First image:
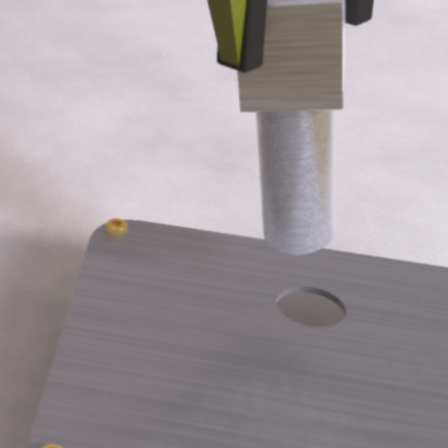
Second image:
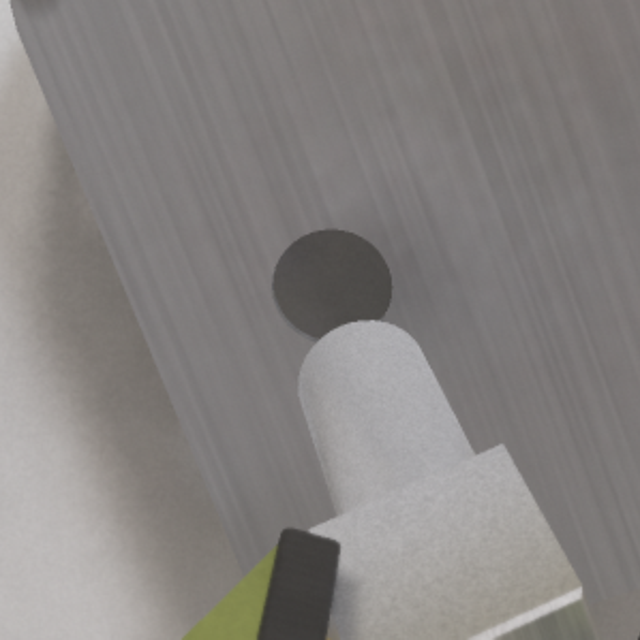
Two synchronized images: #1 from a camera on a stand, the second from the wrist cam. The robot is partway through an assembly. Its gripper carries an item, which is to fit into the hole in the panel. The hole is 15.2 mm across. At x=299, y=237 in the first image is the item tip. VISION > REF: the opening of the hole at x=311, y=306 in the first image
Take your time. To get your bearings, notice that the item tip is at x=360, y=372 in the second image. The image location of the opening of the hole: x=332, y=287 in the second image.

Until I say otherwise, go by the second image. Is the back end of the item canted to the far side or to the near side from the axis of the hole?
far side
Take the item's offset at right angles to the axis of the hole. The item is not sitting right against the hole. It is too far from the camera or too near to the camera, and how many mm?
Too far from the camera, by 3 mm.
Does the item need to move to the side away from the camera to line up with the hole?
No
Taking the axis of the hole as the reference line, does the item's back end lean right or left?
right
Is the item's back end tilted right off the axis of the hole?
yes
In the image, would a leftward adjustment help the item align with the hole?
Yes
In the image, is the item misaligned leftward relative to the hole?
No
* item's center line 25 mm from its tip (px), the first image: x=295, y=145
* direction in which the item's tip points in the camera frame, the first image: [0.20, 0.70, 0.68]
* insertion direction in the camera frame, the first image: [-0.03, 0.81, 0.59]
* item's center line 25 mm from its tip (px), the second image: x=404, y=481
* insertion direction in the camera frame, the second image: [-0.01, -0.18, 0.98]
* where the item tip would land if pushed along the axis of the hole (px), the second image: x=370, y=322
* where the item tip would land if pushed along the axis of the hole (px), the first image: x=283, y=309
